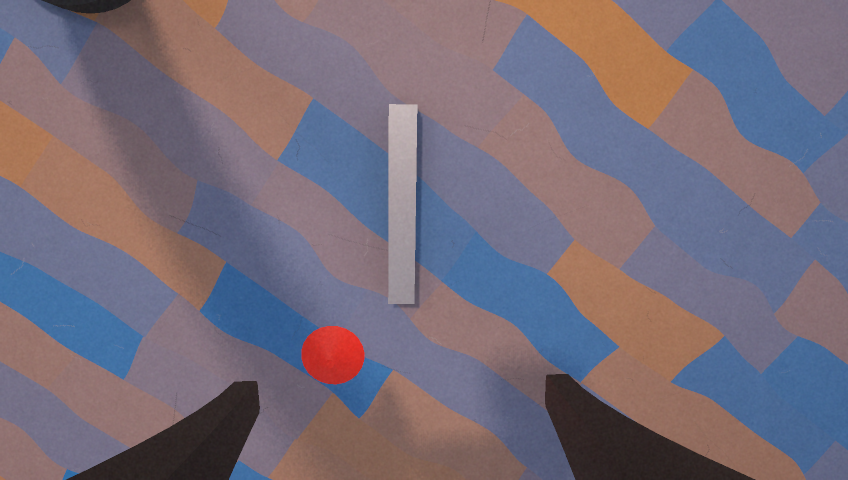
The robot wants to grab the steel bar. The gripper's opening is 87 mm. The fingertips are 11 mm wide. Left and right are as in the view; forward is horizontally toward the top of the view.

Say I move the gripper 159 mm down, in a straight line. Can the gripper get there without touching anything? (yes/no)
yes

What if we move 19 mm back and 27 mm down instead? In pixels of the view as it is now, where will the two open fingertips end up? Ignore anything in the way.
[286, 402] and [522, 397]

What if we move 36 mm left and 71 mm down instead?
[227, 313] and [422, 309]

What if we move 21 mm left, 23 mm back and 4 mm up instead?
[191, 473] and [478, 466]
